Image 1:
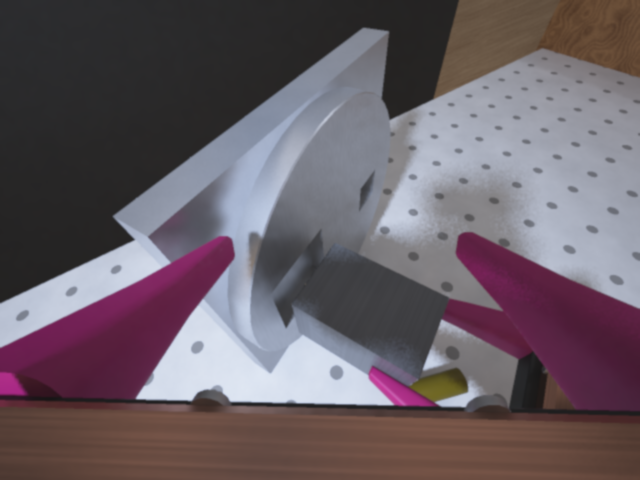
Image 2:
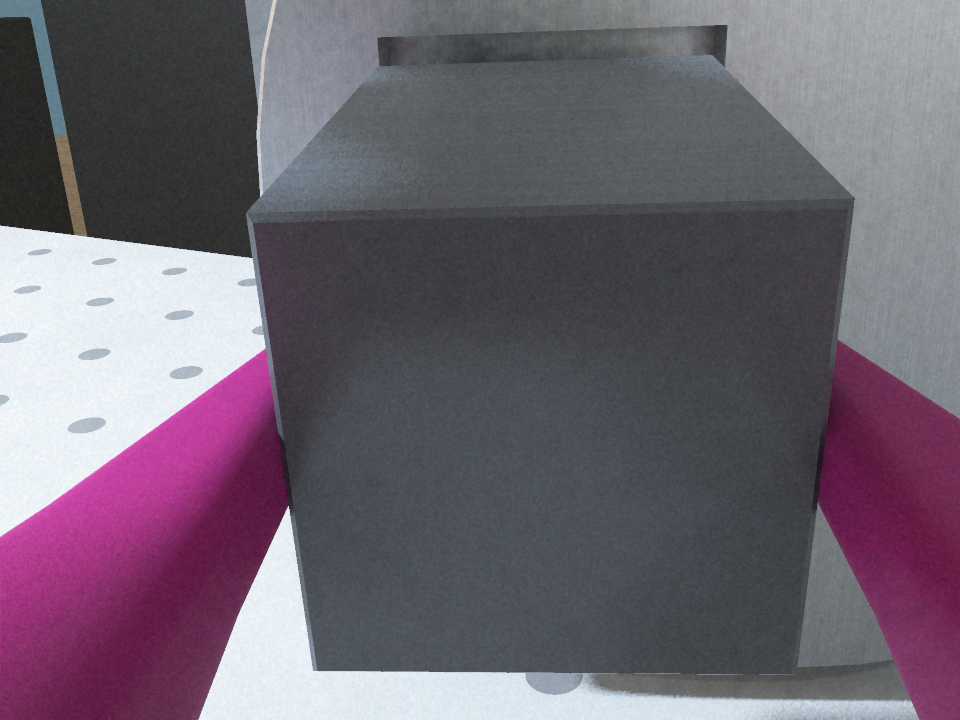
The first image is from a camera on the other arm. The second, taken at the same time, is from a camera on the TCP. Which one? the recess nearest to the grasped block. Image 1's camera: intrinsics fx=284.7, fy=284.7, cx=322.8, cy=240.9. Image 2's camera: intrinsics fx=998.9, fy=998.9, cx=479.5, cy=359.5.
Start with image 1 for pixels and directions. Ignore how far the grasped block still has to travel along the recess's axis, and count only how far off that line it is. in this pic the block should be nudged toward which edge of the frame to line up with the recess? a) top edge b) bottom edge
a
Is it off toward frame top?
No
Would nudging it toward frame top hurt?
No
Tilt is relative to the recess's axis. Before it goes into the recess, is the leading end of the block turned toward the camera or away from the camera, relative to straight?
toward
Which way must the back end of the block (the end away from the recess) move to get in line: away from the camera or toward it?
Toward it
